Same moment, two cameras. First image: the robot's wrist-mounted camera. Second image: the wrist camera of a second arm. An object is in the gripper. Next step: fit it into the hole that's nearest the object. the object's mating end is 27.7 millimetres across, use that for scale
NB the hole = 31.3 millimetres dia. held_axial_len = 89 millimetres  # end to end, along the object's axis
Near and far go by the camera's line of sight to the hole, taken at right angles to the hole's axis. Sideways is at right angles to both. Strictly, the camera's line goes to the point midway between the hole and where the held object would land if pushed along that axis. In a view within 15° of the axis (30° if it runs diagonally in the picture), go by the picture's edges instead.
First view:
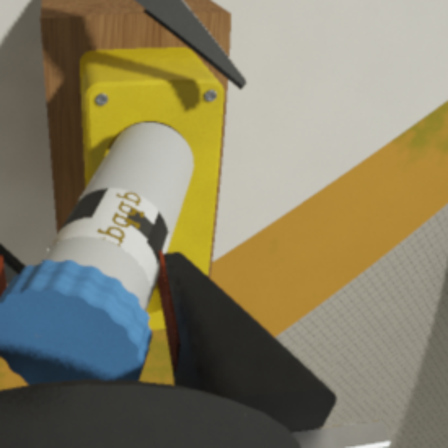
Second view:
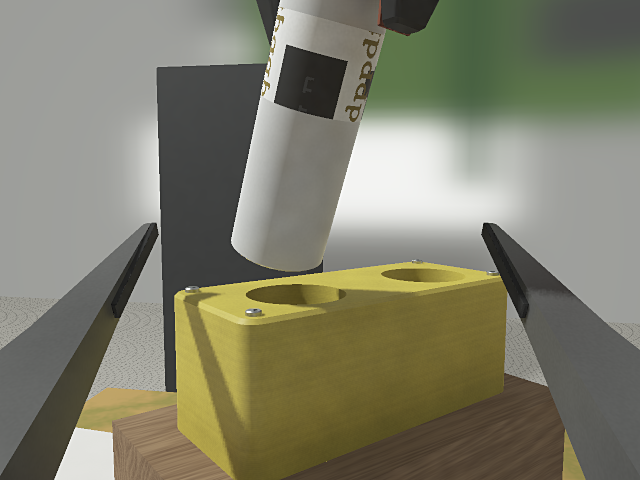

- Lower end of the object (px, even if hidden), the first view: (153, 159)
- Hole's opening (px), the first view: (147, 161)
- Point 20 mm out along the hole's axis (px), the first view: (156, 187)
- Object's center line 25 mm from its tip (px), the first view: (135, 197)
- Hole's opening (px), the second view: (296, 293)
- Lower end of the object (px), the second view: (276, 251)
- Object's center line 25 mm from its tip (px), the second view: (295, 172)
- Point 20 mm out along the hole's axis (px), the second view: (296, 229)
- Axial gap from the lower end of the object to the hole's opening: 13.7 mm
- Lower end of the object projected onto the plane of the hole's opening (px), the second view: (276, 296)
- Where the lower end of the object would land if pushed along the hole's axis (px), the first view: (146, 142)
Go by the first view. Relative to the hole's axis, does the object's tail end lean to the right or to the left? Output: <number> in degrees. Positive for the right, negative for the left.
-21
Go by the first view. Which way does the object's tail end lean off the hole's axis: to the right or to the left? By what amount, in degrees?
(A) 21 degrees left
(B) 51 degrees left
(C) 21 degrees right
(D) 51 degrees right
A
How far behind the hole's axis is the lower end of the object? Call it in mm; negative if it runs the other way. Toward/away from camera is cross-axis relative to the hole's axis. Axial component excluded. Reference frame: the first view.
-7.1
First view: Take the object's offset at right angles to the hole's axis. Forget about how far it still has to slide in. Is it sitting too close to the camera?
Yes
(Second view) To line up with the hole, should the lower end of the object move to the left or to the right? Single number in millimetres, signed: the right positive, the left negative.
6.0
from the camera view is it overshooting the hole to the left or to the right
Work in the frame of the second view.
to the left
